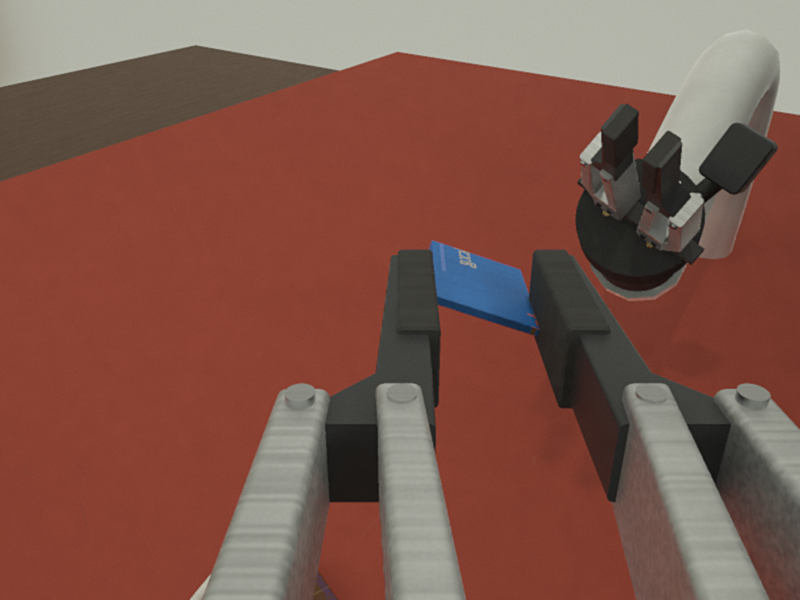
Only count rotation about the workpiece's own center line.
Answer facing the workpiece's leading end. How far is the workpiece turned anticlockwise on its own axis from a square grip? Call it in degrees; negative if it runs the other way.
19
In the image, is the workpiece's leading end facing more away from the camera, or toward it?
away
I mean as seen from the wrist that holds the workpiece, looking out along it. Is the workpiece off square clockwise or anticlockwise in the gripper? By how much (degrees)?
clockwise, 19°
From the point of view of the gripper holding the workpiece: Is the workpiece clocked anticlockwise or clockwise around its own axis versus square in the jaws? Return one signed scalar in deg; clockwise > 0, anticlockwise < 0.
19
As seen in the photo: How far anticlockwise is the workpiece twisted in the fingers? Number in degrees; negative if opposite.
-19
